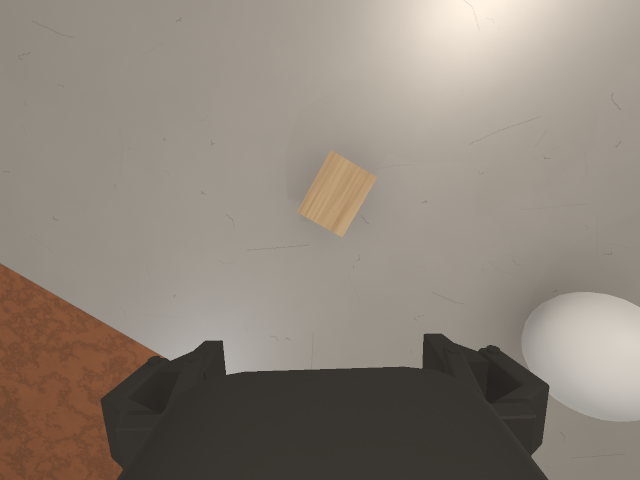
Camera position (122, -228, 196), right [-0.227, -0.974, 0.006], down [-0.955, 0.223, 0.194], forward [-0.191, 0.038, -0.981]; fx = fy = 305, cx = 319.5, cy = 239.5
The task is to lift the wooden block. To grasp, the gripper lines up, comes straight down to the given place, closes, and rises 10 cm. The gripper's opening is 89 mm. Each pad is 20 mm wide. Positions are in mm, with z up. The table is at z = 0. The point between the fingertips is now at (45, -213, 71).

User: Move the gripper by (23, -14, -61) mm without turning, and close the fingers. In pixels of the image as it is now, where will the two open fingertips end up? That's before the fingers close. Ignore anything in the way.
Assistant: (264, 268) and (405, 263)

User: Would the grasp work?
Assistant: No.
